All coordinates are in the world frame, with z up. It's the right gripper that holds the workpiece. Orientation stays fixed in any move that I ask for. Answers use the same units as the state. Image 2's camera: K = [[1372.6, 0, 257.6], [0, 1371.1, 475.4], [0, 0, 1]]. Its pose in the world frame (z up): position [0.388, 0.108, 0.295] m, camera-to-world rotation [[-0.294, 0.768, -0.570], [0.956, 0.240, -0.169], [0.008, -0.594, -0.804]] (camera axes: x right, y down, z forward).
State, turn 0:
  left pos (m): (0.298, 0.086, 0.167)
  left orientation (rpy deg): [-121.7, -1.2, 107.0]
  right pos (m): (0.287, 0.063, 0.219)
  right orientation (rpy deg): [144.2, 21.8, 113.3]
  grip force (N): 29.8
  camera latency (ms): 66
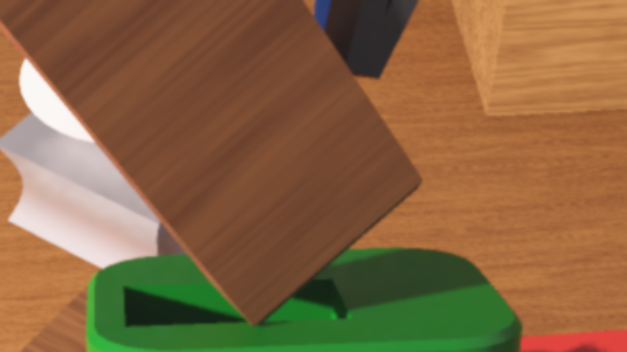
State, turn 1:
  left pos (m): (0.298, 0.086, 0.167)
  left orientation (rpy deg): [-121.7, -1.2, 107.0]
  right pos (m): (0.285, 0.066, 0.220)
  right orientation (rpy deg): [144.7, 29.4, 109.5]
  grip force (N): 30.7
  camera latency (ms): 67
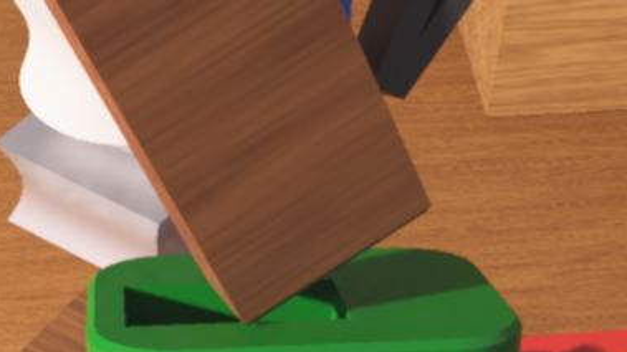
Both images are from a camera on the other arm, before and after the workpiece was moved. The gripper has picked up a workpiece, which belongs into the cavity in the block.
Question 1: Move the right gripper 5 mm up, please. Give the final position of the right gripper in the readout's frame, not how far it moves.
(0.285, 0.066, 0.225)
